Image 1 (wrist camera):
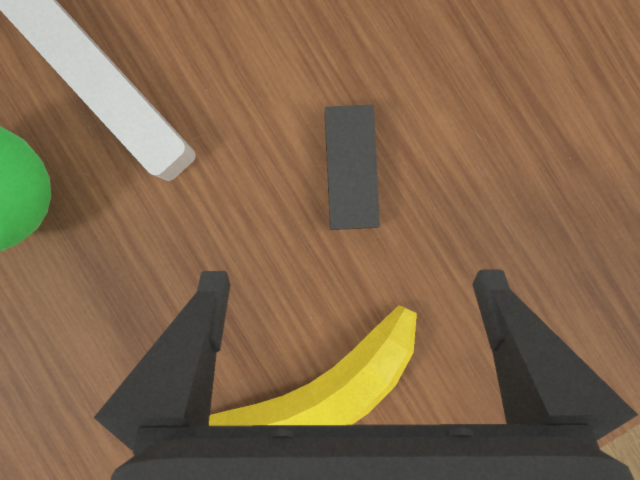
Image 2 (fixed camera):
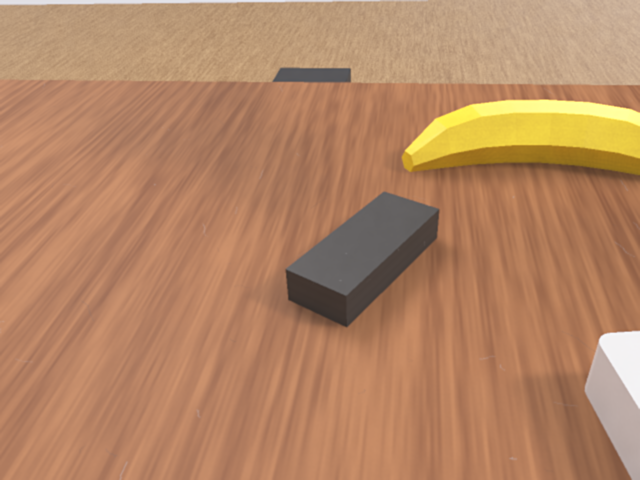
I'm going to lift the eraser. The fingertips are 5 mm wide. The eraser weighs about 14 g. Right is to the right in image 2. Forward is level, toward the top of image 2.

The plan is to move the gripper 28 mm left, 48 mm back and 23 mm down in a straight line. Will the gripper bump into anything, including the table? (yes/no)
no
